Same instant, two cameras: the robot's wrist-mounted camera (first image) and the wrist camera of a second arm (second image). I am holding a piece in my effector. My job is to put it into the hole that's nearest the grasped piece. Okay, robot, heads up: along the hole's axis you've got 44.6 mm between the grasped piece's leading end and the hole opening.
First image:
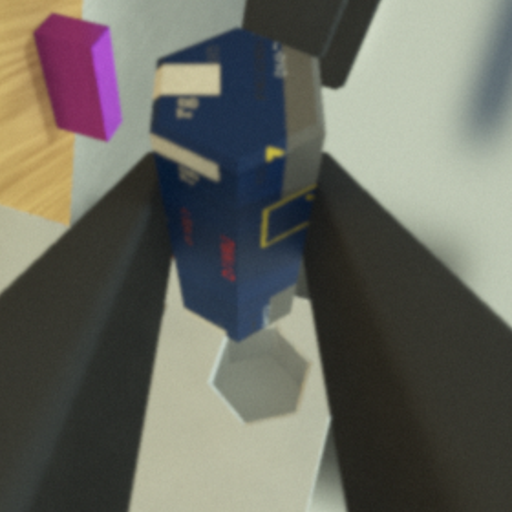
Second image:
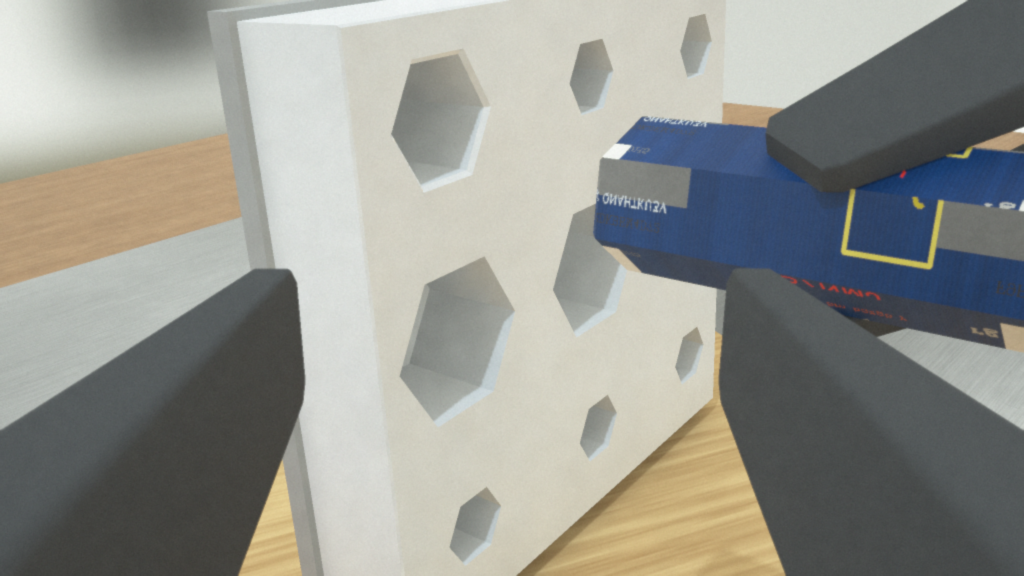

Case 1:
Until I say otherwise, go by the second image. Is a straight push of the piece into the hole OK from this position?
Not yet. Turn the piece 19 deg clockwise, as seen from its rear end. Move the piece 9 mm up in the image and 1 mm farther from the camera. Then slide it straight in.
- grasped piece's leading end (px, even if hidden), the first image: (237,286)
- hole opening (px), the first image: (260,371)
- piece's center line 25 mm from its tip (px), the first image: (237,232)
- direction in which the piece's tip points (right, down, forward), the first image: [0.00, 0.57, 0.82]
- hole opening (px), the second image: (443,120)
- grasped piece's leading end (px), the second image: (628,193)
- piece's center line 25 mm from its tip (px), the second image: (768,214)
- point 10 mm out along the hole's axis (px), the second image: (482,124)
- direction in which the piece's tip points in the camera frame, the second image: [-0.79, -0.19, 0.58]
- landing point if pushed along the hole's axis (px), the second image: (434,163)
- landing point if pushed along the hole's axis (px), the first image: (237,350)
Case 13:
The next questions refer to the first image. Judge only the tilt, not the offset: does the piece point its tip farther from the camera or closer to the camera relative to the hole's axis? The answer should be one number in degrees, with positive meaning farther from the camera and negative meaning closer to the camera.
0
